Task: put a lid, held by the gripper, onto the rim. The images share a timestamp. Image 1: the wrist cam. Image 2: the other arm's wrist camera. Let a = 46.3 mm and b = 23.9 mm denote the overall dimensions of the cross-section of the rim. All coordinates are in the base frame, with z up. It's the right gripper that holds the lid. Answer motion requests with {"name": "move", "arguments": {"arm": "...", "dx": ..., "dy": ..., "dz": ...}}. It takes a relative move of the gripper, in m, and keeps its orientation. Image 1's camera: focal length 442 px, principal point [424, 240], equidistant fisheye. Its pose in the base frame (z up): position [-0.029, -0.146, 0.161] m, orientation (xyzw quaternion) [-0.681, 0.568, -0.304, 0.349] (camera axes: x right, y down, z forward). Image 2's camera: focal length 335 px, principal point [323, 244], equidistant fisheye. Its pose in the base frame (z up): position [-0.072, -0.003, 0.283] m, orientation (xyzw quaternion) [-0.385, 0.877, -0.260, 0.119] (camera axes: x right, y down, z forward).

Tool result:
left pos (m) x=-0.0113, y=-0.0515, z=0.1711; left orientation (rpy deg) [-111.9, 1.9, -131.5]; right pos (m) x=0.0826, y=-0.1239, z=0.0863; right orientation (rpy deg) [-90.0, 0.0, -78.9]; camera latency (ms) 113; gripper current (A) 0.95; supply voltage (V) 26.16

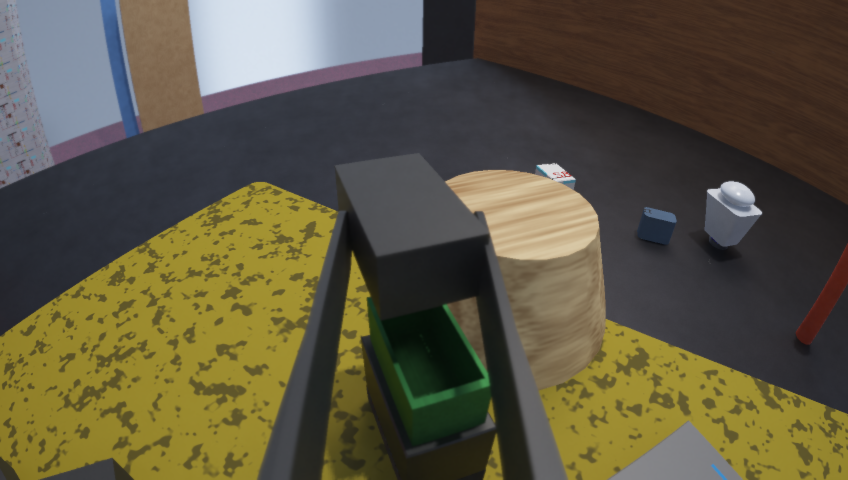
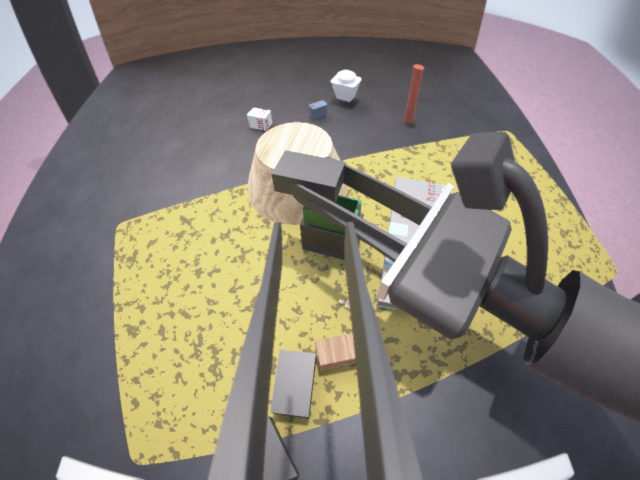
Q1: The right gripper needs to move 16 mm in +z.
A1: {"name": "move", "arguments": {"arm": "right", "dx": 0.0000, "dy": 0.0000, "dz": 0.0160}}
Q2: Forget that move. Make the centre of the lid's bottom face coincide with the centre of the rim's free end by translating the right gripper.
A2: {"name": "move", "arguments": {"arm": "right", "dx": -0.0173, "dy": -0.0101, "dz": -0.0174}}
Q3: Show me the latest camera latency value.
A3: 113 ms
